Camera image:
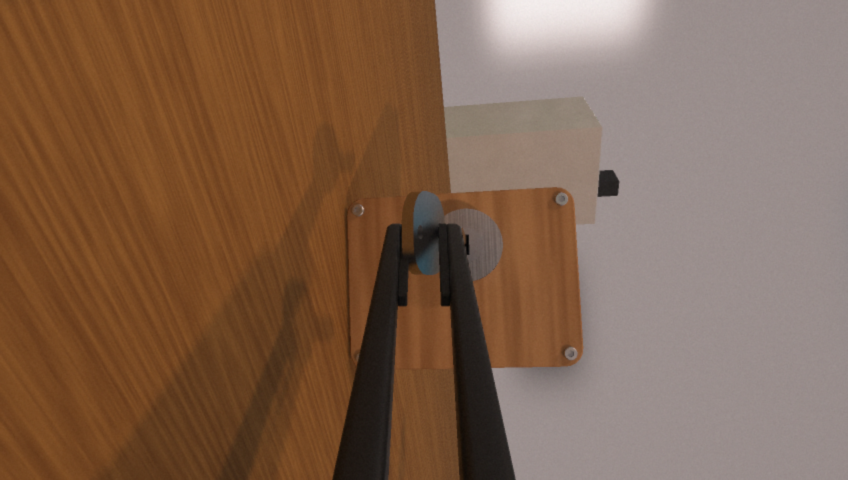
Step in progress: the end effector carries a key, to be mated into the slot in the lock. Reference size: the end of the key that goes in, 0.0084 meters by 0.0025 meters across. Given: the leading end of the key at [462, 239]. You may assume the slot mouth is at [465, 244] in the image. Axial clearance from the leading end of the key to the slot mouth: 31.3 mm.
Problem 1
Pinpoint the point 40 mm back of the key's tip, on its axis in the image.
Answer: [416, 232]
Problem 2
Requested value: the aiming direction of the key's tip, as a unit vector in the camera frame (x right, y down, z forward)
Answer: [0.39, 0.05, 0.92]
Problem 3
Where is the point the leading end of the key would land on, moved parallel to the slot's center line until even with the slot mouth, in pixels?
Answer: [465, 244]
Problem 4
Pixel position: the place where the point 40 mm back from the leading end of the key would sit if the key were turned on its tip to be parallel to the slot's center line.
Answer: [455, 227]
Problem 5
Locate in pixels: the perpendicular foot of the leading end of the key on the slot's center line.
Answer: [462, 239]
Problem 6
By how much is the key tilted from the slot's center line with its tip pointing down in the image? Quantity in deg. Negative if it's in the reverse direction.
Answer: -1
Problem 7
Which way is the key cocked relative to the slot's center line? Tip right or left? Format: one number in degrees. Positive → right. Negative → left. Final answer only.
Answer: +16
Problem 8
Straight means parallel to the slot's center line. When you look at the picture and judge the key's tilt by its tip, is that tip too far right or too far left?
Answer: The tip is too far right.
